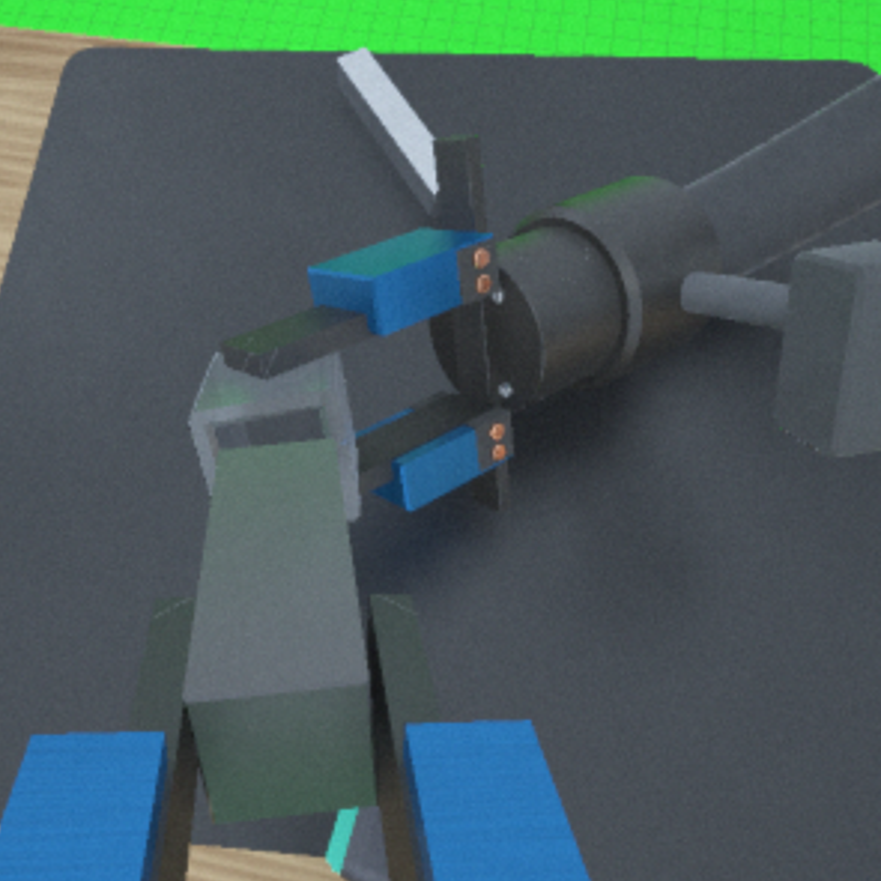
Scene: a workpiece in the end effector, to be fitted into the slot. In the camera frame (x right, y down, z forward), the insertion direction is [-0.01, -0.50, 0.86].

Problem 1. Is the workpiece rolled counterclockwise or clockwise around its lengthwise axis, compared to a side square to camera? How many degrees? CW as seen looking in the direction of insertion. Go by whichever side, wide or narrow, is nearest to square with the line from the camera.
counterclockwise, 6°

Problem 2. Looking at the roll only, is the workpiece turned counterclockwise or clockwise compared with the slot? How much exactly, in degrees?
clockwise, 5°

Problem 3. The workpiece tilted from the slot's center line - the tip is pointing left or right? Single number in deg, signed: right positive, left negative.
-3

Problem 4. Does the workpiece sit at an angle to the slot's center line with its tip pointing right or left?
left

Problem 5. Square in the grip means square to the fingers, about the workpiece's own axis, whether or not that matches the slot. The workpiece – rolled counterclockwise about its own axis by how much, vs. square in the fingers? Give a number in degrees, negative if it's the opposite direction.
6

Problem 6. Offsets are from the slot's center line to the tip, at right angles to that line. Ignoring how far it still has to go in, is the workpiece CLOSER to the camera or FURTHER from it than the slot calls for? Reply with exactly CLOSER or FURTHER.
CLOSER

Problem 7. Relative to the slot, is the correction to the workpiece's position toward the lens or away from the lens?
Away from the lens

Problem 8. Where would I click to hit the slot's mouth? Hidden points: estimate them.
(277, 468)

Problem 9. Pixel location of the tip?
(283, 494)

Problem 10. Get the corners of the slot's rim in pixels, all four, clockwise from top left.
(212, 429), (318, 411), (338, 505), (238, 521)

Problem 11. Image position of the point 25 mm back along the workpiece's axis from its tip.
(284, 546)

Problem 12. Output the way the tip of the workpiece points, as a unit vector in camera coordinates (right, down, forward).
[-0.07, -0.51, 0.86]

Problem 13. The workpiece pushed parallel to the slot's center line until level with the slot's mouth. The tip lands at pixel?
(287, 455)

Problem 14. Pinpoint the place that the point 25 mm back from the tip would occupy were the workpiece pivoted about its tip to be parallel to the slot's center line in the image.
(277, 545)
